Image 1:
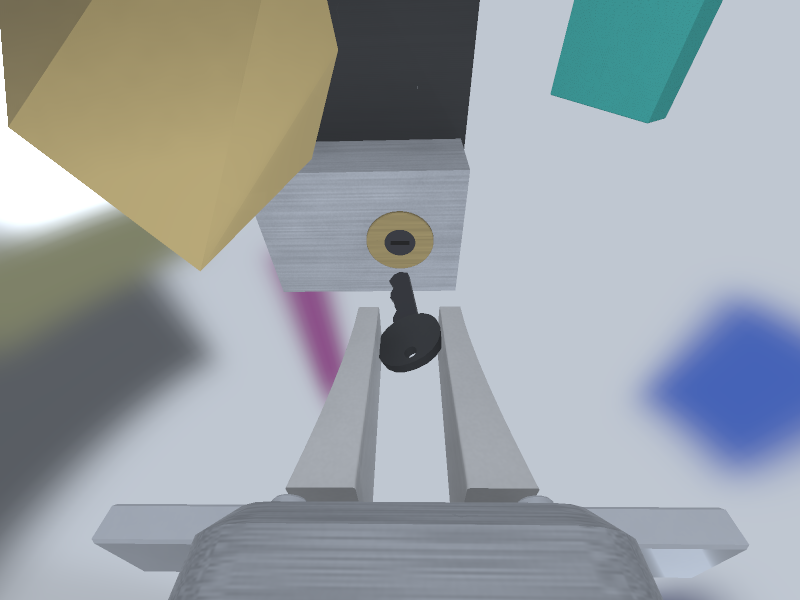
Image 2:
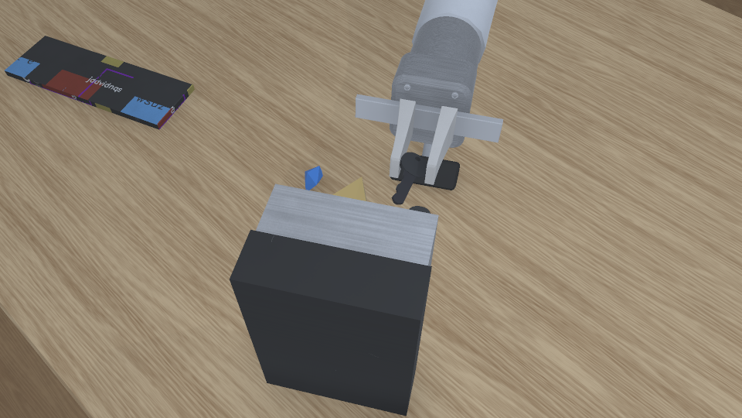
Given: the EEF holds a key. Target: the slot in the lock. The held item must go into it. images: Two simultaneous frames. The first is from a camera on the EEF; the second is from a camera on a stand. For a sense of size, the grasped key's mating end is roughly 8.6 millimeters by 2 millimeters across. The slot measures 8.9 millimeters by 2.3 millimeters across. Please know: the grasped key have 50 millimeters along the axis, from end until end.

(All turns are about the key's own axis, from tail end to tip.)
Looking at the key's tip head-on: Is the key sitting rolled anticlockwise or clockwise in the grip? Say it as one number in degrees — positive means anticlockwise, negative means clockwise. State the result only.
-23
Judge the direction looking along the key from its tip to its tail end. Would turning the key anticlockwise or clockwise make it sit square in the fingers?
anticlockwise
